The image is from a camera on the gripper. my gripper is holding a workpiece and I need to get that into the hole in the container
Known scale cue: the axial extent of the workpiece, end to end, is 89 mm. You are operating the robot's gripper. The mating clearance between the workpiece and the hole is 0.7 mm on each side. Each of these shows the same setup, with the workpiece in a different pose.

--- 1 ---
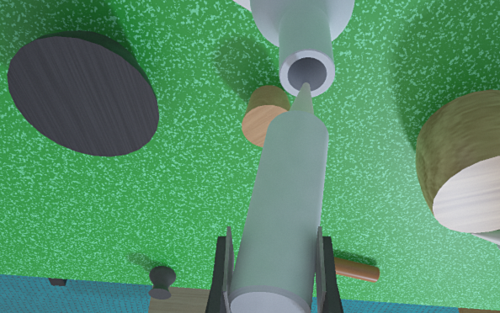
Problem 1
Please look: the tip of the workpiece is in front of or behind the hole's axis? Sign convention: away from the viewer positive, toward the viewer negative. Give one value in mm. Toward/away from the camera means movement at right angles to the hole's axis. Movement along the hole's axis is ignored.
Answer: 3
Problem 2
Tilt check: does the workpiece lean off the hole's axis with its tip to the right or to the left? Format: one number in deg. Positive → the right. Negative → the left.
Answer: 7
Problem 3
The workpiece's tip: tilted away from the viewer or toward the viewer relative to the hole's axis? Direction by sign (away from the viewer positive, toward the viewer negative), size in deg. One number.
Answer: 4
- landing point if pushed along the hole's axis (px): (306, 83)
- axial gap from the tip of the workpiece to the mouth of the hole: 1 mm

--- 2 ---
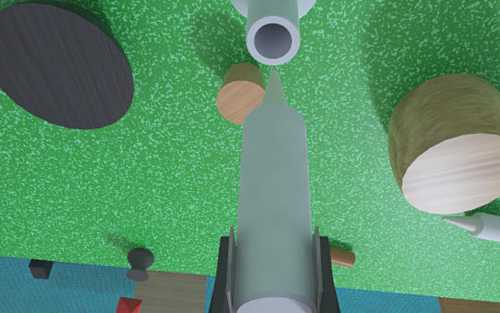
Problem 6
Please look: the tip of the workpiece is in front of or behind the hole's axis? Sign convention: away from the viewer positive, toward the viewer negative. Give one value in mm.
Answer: 2
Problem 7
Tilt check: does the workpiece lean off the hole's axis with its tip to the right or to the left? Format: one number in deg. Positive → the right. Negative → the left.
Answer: 0
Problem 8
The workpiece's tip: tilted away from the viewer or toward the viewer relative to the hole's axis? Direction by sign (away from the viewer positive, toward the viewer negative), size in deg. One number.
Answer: 0
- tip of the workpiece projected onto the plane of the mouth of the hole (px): (274, 48)
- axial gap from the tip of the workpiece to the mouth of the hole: 14 mm

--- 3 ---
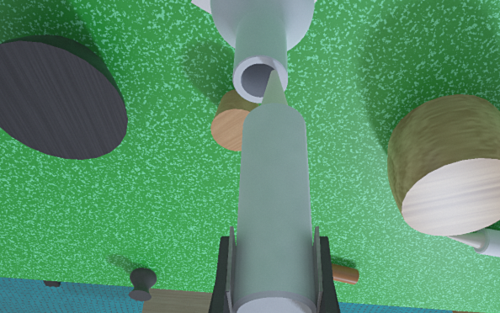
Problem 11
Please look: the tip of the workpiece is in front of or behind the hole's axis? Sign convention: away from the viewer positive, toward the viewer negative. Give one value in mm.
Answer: -3
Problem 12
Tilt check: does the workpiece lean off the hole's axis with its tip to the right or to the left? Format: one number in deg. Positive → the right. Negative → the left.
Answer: 0
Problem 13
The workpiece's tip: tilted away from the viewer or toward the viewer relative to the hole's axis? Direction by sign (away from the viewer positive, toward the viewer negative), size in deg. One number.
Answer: 0
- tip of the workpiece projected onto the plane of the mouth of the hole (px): (274, 72)
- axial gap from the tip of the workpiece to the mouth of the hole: 0 mm

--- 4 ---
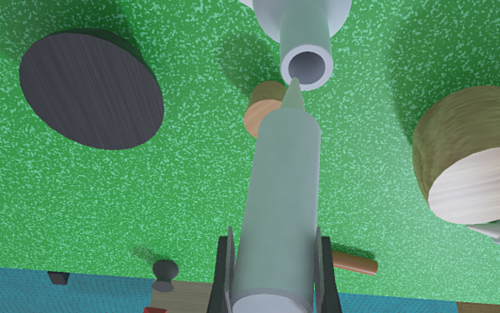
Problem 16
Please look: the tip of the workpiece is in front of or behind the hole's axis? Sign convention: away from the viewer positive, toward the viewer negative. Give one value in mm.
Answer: -3
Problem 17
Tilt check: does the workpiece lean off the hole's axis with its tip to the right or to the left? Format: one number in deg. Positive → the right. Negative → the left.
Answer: 5
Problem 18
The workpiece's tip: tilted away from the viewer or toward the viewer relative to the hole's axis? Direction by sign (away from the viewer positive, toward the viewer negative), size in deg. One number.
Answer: 3
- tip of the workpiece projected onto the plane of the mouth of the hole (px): (294, 62)
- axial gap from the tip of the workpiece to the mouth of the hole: 10 mm

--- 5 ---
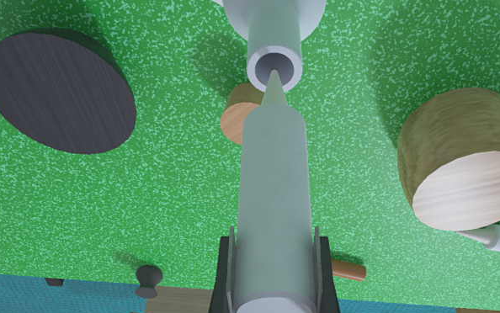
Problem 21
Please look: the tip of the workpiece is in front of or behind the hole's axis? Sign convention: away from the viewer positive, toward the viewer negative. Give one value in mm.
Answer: 0
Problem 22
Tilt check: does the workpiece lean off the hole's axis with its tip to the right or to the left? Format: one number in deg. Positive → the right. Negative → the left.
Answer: 0
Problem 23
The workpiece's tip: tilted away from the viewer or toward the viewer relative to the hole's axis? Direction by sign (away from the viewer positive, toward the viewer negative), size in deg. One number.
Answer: 0
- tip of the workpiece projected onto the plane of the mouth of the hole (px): (274, 70)
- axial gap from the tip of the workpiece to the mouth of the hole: 1 mm

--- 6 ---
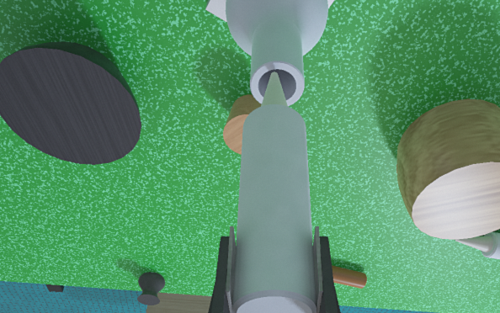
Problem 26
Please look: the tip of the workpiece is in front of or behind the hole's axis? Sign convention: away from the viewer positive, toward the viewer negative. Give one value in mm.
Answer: -5
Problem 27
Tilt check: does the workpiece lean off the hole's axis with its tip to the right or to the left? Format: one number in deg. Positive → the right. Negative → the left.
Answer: 0
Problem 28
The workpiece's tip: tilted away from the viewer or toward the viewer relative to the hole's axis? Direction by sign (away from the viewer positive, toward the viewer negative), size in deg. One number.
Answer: 0
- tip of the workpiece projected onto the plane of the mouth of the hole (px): (274, 73)
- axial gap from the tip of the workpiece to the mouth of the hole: 1 mm

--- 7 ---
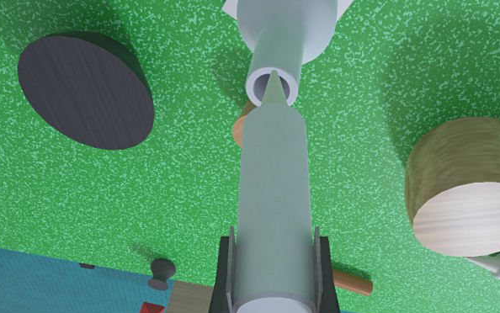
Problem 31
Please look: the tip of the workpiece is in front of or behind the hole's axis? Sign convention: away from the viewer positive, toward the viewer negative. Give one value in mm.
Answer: -9
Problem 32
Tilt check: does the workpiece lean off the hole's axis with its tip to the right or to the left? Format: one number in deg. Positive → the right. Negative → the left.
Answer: -7
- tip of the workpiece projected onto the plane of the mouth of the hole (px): (275, 66)
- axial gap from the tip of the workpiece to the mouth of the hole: 4 mm
